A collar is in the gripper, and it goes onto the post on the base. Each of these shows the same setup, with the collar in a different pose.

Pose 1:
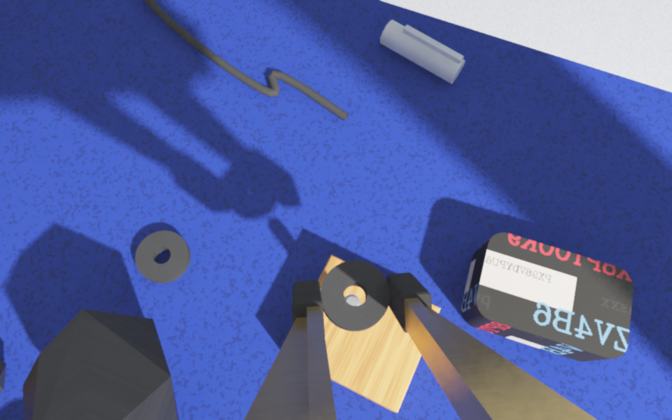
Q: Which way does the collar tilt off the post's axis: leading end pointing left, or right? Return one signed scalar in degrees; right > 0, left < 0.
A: 0

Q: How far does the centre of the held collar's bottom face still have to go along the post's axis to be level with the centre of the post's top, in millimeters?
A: Unclear from nearly end-on: probably 6 to 25 mm. A look from the side would help.

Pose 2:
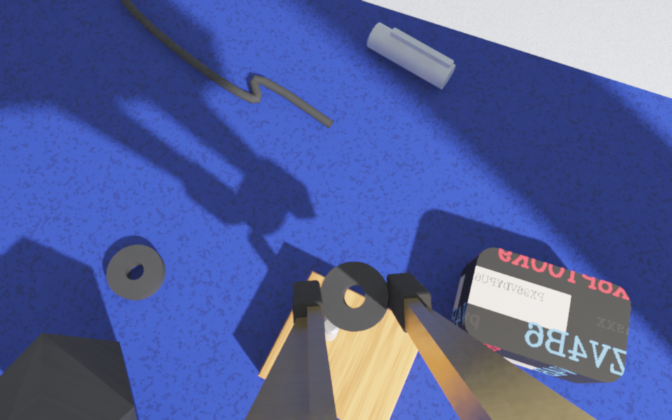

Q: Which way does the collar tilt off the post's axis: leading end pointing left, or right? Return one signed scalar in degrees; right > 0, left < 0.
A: 13

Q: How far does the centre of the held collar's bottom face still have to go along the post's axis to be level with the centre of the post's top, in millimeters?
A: Unclear from nearly end-on: probably 0 to 16 mm. A look from the side would help.

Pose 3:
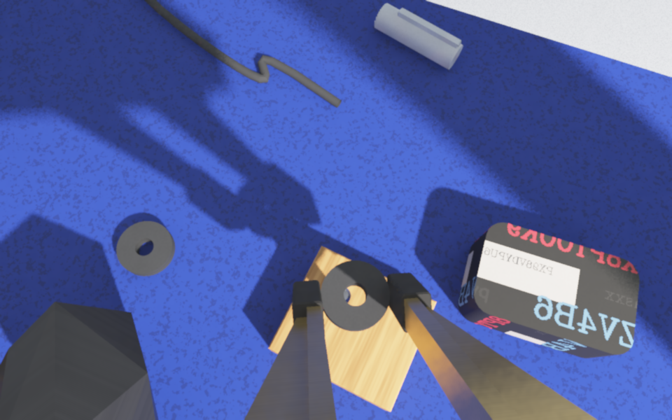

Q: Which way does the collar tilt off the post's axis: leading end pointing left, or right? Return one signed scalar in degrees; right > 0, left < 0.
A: 0

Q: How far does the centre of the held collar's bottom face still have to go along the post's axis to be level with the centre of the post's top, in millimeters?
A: Unclear from nearly end-on: probably 0 to 13 mm. A look from the side would help.

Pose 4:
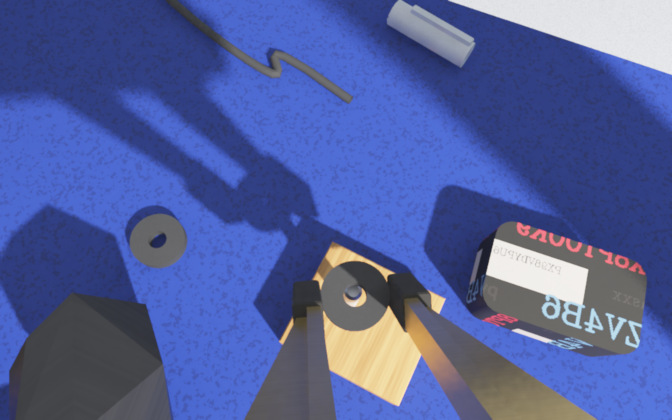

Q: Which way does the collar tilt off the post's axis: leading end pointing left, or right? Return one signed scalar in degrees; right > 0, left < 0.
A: 2

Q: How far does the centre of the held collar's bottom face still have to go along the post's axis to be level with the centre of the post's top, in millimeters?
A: Unclear from nearly end-on: probably 0 to 15 mm. A look from the side would help.

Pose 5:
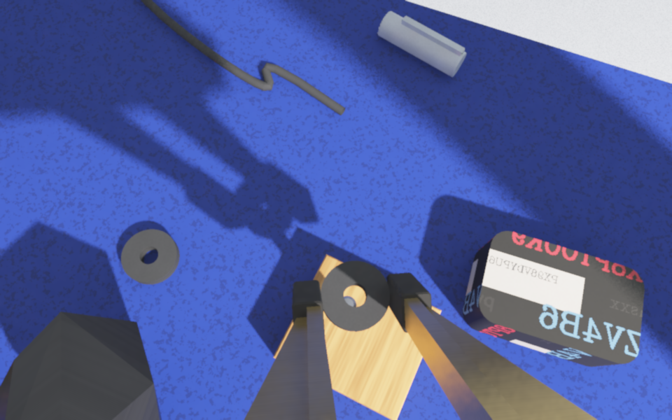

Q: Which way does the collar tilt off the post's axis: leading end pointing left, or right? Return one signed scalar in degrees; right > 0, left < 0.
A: 0

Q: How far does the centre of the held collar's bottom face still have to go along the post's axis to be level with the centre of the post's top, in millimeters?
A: Unclear from nearly end-on: probably 0 to 14 mm. A look from the side would help.
